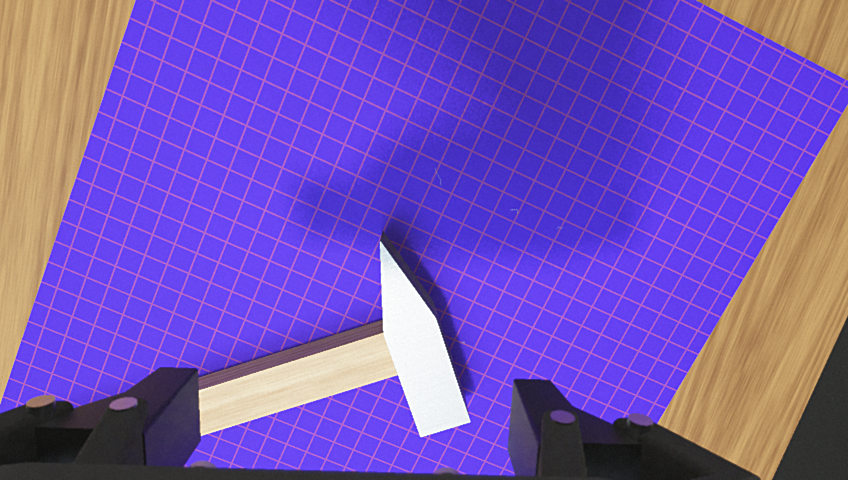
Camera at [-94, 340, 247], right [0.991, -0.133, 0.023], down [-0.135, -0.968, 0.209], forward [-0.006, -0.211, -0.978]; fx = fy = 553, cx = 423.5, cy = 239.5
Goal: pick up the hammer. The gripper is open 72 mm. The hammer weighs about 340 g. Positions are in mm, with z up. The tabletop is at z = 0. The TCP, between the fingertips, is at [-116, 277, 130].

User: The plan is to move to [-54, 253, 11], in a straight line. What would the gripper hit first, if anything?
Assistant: The hammer
